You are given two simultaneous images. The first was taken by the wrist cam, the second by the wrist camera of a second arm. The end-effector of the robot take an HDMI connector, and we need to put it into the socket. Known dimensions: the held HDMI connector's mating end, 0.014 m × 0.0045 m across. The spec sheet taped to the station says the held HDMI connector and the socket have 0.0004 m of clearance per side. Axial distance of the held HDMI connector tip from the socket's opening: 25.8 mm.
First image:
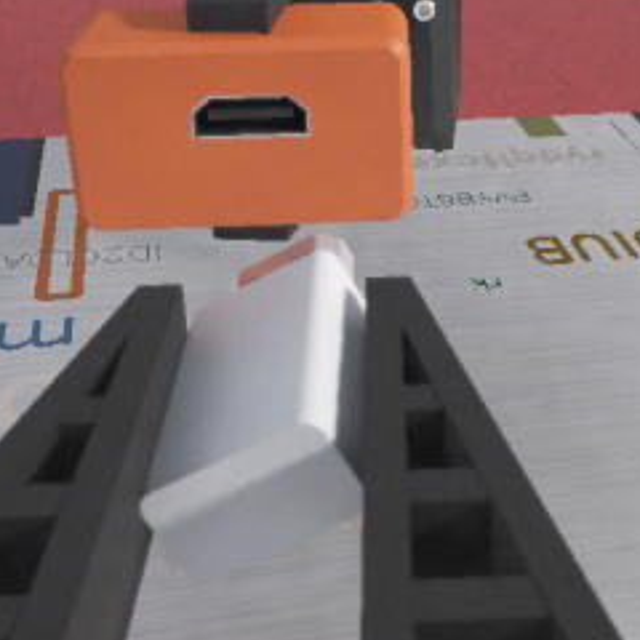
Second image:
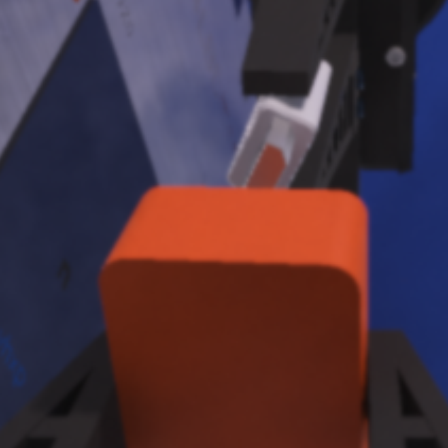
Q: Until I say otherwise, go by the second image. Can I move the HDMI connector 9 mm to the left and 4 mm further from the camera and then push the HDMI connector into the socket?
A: Not yet. That move goes the wrong way. Twist the HDMI connector 27° clockwise, as seen from its rear end. Move the HDMI connector 9 mm to the right and 4 mm further from the camera. Then slide it straight in.
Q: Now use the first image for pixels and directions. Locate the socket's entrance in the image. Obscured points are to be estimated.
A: (249, 116)
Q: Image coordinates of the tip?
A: (288, 266)
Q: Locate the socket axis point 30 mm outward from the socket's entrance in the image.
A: (218, 229)
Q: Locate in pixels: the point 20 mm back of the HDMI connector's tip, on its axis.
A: (272, 379)
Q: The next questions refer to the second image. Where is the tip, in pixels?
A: (261, 183)
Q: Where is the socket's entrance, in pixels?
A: (288, 328)
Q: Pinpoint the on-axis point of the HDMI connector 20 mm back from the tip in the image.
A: (280, 127)
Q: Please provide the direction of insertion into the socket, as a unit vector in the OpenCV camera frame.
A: [-0.07, 0.45, -0.89]
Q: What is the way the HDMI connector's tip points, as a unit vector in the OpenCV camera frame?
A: [-0.07, 0.45, -0.89]
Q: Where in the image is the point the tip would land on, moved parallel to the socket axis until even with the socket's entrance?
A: (228, 284)
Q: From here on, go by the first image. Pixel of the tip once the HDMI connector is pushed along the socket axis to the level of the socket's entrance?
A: (302, 165)
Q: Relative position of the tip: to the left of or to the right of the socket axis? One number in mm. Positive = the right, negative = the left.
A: +8
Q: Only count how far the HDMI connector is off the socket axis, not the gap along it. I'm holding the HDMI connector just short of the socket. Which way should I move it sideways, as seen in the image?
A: Left.
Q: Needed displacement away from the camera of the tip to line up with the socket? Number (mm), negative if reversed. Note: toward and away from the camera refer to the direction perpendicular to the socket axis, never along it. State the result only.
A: -5
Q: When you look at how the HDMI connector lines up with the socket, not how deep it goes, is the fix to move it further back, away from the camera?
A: No
